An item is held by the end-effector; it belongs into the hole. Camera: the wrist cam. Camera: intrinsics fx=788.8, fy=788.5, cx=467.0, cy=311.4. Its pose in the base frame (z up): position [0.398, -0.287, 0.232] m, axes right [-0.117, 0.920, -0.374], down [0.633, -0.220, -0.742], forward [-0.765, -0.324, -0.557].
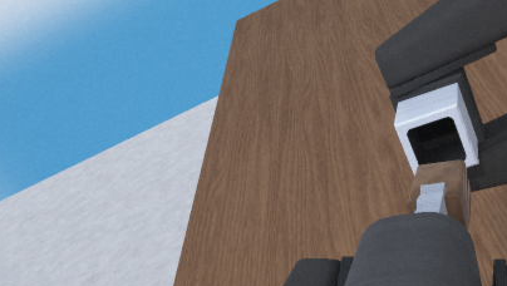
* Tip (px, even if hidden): (444, 183)
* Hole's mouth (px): (436, 145)
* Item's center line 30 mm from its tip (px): (429, 263)
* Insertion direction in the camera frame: [-0.01, -0.55, 0.83]
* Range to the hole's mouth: 16.6 cm
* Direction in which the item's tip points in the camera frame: [0.06, -0.58, 0.82]
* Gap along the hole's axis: 9 mm
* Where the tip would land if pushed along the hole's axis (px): (445, 164)
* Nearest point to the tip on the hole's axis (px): (435, 163)
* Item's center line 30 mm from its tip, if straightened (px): (442, 259)
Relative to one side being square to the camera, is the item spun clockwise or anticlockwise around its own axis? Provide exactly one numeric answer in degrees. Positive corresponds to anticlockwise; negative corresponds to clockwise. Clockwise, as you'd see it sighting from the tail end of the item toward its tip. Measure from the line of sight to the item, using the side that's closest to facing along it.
20
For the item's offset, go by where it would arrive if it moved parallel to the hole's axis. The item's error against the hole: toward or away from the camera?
Away
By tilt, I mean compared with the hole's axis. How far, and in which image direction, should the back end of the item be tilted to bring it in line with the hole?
4° to the right
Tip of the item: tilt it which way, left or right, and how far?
4° to the left
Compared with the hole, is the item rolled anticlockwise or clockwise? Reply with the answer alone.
Clockwise
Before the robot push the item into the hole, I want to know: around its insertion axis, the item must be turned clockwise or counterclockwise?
Counterclockwise
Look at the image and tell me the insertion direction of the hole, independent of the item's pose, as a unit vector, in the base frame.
[-0.99, -0.16, -0.05]
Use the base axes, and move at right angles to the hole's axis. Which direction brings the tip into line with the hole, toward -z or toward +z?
+z
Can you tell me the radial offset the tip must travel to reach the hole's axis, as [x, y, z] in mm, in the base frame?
[-0.2, 0.0, 4.5]
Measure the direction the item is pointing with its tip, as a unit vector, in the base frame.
[-1.00, -0.08, -0.05]
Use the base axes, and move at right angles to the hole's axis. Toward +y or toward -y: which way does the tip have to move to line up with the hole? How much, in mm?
0 mm
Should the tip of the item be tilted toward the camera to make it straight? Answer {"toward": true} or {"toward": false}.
{"toward": false}
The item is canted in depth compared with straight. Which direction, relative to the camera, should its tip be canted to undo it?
Away from the camera
